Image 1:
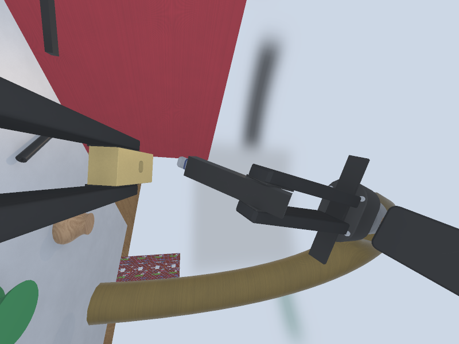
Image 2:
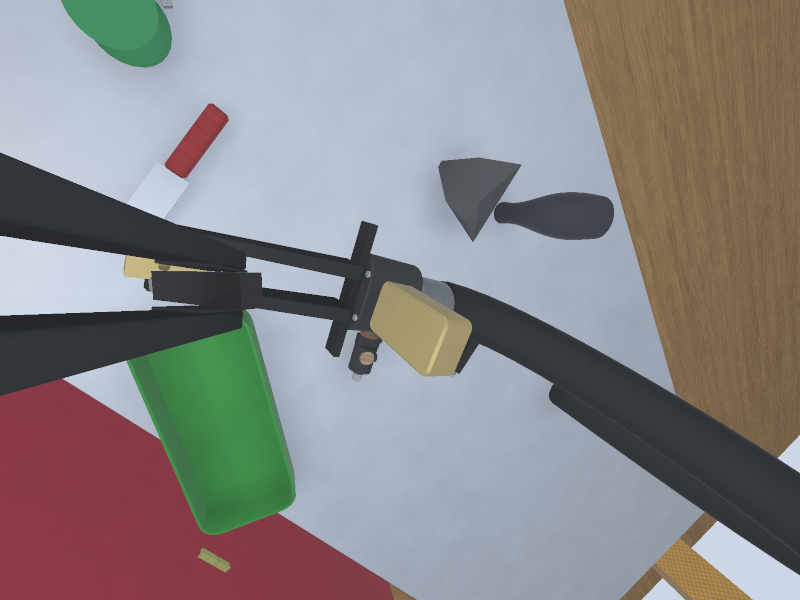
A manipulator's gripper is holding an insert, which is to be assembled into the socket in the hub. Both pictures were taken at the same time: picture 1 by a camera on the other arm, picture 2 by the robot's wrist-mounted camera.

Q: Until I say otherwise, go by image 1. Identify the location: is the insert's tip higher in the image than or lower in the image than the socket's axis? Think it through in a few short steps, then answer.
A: Tip at (179, 161), socket at (141, 166)
Gap along the axis ≈ 22.6 mm
Pushed straight in, it lands at (145, 159)
Its miss has a component of 7.3 px up in the image
Scale that way ≈ 1.57 px/mm
Offset = 7.3 / 1.57 = 4.6 mm
Answer: higher

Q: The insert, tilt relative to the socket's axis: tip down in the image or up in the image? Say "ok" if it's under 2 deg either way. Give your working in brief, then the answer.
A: Tip at (179, 161)
50 mm back along its center line: (250, 190)
If it were straight, that would be at (258, 165)
The difference has a component of 24.6 px down in the image
At about 1.71 px/mm, that's 24.6 / 1.71 = 14.4 mm
Its rear end leans asin(14.4 / 50) = 17° that way, so its tip points up in the image
Answer: up

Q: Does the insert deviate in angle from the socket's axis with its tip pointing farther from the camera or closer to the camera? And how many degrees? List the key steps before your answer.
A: If it were straight, the insert would be seen about 71° from end-on
It's seen about 54° from end-on
Its rear end leans 71 - 54 = 17° closer to the camera, so its tip points farther from the camera
Answer: farther, 17 deg

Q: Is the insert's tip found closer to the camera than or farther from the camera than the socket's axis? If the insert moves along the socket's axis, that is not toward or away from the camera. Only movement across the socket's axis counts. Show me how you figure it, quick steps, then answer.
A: Image 1: tip at (179, 161), socket at (141, 166)
Image 2: tip at (154, 284), socket at (164, 263)
Let g be the gap along the axis, d the offset away from image 1's camera, and s the offset downward in image 1
s ≈ -4.7 mm
In image 1 it looks 22.1 mm out along the axis: 0.87 g + 0.5 d + 0.01 s = 22.1
In image 2 it looks -6.7 mm across the axis (right is positive): -0.91 d + 0.41 s = -6.7
Solving: g = 22.4 mm, d = 5.2 mm
Answer: farther
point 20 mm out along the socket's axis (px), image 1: (172, 168)
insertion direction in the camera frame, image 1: [-1.00, -0.05, 0.07]
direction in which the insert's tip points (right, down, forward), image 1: [-0.87, -0.34, 0.35]
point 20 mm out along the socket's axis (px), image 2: (169, 274)
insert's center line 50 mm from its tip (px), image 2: (217, 288)
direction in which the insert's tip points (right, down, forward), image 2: [-0.86, -0.06, 0.51]
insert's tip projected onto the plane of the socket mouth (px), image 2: (150, 271)

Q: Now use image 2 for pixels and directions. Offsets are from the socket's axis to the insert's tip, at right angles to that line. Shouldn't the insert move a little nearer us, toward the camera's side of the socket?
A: Yes

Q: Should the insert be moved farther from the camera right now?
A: No

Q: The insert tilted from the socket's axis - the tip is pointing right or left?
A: left

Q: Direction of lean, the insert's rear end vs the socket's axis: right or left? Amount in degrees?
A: right, 22 deg

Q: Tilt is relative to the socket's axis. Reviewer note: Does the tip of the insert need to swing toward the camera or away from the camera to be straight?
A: The tip needs to swing 10° toward the camera.

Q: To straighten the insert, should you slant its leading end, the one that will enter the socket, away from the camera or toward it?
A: toward
